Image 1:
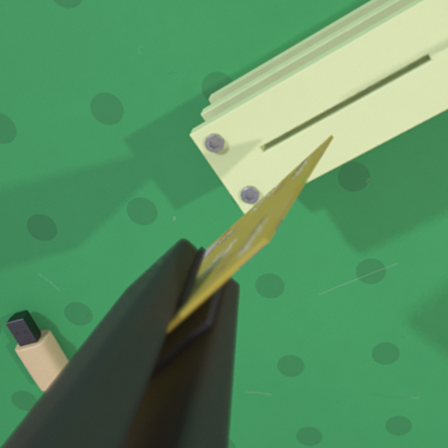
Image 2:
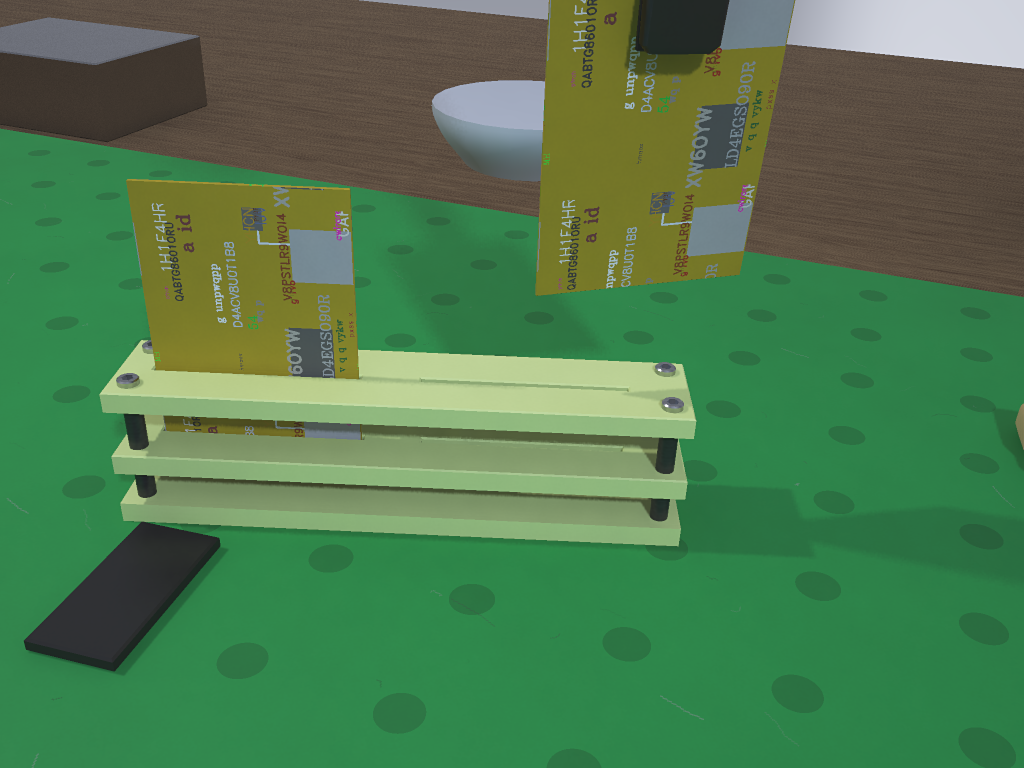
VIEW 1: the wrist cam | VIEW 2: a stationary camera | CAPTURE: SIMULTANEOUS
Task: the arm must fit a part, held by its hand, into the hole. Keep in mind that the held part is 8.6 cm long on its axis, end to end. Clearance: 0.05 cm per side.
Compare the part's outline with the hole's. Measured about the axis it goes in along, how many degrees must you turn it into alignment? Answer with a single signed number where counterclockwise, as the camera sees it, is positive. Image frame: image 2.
-14 degrees
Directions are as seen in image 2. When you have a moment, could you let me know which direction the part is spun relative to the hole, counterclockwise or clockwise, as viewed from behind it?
Counterclockwise
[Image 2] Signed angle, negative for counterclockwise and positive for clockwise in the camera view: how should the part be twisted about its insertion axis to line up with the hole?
14°
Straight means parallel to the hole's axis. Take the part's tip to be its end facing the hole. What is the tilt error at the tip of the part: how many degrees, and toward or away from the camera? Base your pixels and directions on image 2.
11° away from the camera
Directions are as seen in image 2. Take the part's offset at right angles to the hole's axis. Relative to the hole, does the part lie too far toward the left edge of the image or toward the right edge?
It lies too far toward the right edge.
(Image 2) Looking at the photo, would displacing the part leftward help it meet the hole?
Yes
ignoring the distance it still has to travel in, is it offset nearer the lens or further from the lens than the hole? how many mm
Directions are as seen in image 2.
further from the lens, 6 mm
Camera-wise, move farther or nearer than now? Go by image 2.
Nearer
